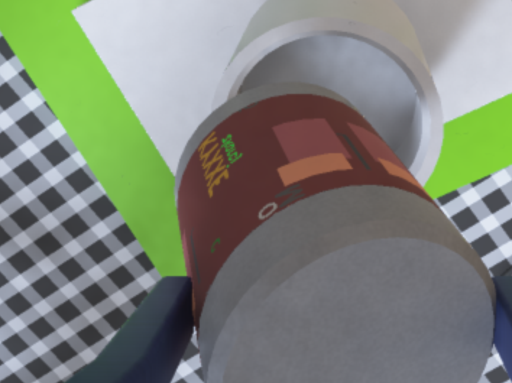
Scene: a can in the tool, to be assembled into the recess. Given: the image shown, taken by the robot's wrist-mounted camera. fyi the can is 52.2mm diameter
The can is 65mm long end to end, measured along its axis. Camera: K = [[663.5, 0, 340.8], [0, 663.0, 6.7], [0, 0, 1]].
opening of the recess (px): (326, 129)
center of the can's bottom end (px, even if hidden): (278, 174)
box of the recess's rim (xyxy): [230, 37, 423, 215]
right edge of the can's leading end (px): (366, 170)
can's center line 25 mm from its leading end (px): (304, 230)
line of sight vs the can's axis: 32.2°
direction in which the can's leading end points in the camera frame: [-0.31, -0.26, 0.91]
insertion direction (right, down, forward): [0.00, -0.25, 0.97]
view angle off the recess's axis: 24.9°
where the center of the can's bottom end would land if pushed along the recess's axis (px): (283, 147)
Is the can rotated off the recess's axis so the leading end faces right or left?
left
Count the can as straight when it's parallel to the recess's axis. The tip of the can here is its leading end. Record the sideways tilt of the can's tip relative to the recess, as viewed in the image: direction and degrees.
Left, 18.3°
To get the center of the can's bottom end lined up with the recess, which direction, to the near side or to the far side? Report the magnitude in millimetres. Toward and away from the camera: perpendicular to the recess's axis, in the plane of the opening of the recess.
near side, 6.6 mm
